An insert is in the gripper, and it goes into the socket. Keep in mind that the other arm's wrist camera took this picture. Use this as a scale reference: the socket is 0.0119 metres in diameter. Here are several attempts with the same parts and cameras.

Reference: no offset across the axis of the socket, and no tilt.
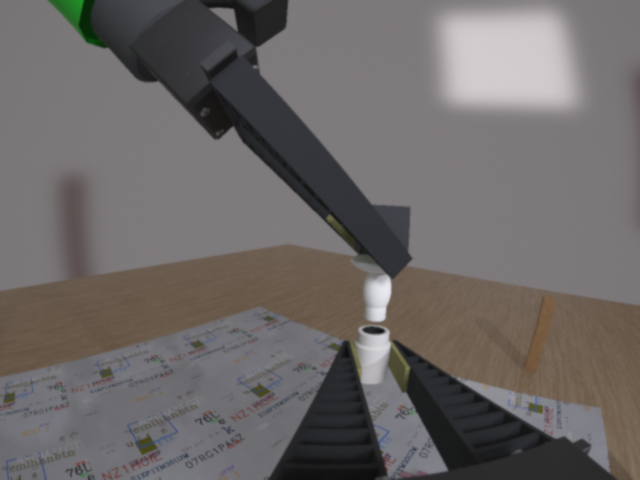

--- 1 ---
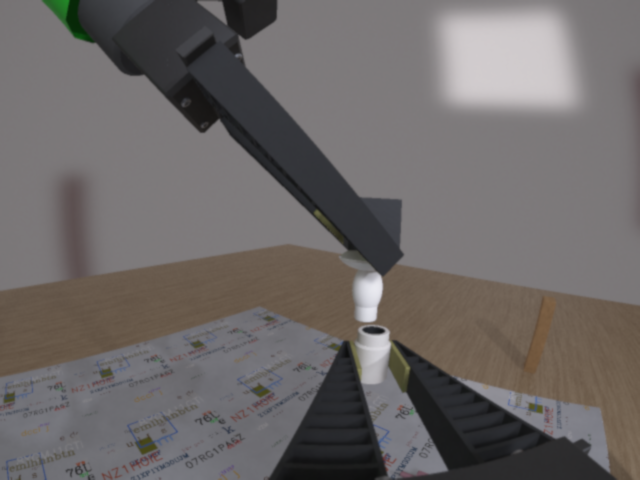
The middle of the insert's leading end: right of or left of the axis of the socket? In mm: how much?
5 mm left
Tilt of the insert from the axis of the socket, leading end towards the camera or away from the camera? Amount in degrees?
0°
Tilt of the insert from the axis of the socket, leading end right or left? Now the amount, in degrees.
0°
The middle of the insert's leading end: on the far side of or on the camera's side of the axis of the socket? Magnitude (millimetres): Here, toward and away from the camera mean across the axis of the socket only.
9 mm to the camera's side
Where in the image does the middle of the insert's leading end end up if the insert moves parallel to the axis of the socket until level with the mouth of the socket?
(363, 335)
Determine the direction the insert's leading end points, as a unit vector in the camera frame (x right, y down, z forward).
[-0.03, 1.00, 0.07]

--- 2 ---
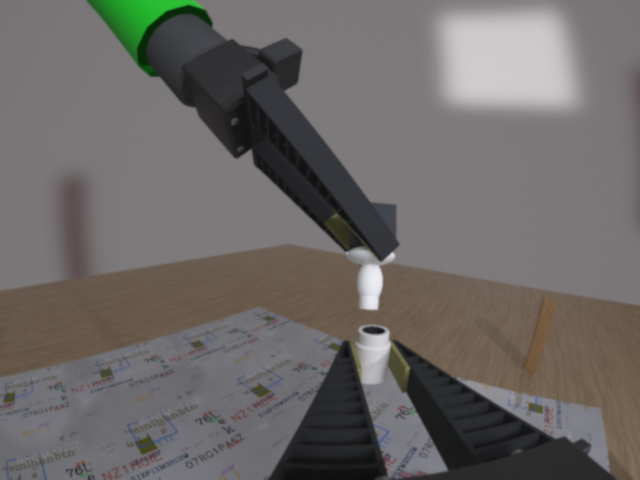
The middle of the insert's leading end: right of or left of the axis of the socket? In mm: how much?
4 mm left
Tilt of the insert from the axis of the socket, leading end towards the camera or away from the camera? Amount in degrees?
17° towards
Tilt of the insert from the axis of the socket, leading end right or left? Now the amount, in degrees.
1° right
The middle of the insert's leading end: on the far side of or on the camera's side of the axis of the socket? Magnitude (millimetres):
10 mm to the far side
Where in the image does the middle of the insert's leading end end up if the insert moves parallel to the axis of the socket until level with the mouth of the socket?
(367, 323)
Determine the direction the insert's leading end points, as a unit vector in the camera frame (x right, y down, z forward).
[-0.07, 0.97, -0.23]

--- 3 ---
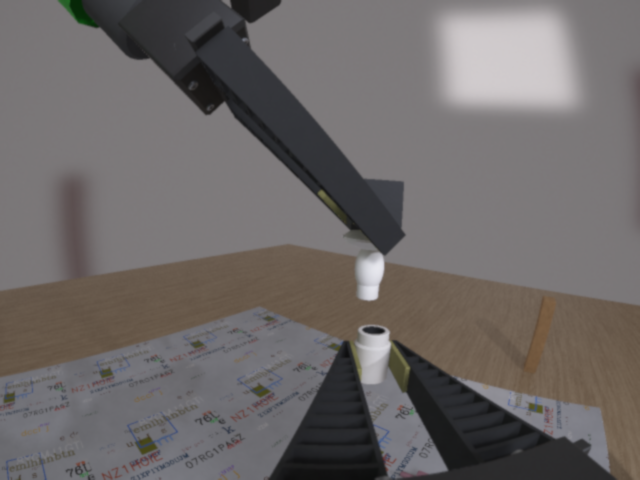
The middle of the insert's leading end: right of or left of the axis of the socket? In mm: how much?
5 mm left
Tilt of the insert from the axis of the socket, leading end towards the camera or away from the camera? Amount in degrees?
3° away
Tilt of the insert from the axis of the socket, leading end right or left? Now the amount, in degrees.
1° left
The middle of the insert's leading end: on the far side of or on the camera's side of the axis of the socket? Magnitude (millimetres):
2 mm to the camera's side
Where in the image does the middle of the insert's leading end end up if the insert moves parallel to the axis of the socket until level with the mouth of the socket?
(364, 331)
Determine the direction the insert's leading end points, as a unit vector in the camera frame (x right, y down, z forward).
[-0.04, 0.99, 0.13]

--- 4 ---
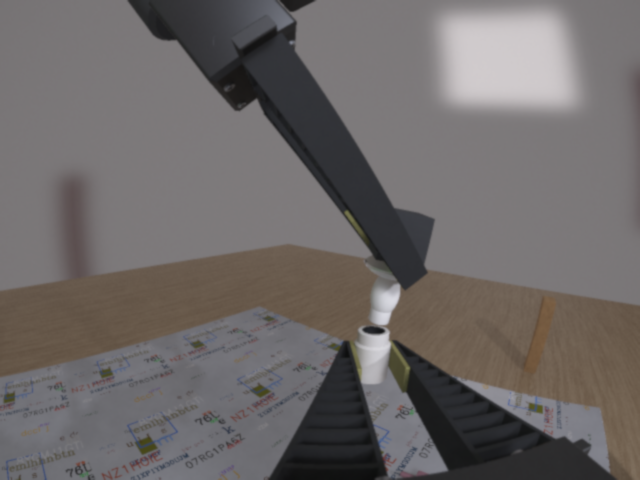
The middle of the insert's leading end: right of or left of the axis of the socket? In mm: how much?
2 mm right
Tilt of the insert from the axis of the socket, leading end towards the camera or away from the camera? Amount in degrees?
6° away
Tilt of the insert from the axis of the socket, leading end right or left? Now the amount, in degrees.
9° left
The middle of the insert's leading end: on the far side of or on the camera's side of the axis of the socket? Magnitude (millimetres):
0 mm
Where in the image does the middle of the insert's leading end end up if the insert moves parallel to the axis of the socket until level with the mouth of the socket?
(377, 330)
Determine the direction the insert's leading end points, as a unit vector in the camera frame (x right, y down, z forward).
[-0.17, 0.96, 0.21]

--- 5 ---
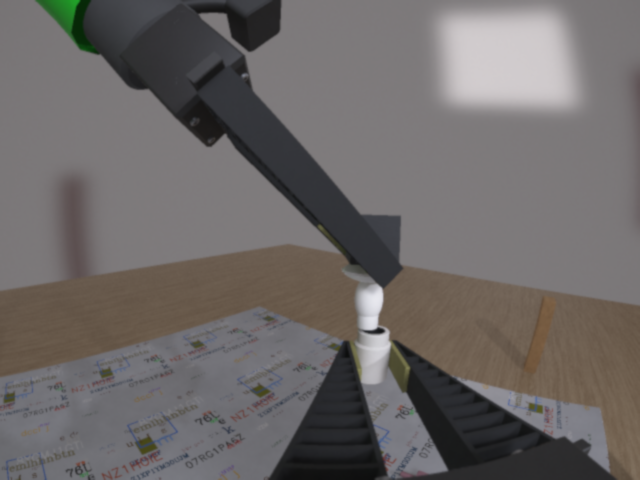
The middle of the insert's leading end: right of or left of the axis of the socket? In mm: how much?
4 mm left
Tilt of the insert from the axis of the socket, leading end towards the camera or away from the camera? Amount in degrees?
1° away
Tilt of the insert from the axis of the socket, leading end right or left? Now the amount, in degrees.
1° right
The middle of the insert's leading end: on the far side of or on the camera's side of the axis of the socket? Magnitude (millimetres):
1 mm to the camera's side
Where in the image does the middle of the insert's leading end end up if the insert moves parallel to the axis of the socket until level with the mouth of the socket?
(366, 330)
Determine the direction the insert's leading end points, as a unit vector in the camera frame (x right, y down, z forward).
[-0.02, 1.00, 0.08]
